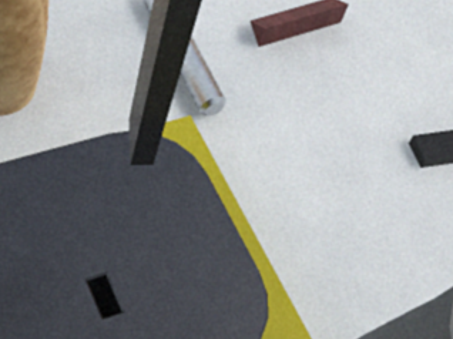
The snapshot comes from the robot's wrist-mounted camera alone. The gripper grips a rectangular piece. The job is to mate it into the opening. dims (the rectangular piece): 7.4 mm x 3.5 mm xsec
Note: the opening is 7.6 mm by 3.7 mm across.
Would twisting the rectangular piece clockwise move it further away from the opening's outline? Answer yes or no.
Yes
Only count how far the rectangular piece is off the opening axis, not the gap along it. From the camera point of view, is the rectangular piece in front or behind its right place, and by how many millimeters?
Behind, 8 mm
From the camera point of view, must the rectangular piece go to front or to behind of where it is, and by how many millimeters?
To front, 8 mm
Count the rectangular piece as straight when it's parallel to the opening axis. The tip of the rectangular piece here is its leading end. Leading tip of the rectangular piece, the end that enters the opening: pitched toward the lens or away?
Away
